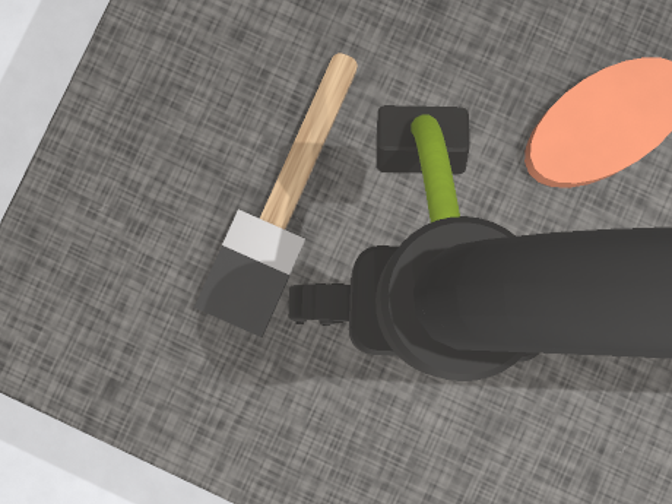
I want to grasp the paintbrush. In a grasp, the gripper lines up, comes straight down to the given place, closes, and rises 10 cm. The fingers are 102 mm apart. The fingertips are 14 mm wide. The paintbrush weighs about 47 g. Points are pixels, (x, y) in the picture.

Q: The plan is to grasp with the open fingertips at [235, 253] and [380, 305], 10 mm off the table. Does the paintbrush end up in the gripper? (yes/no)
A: no
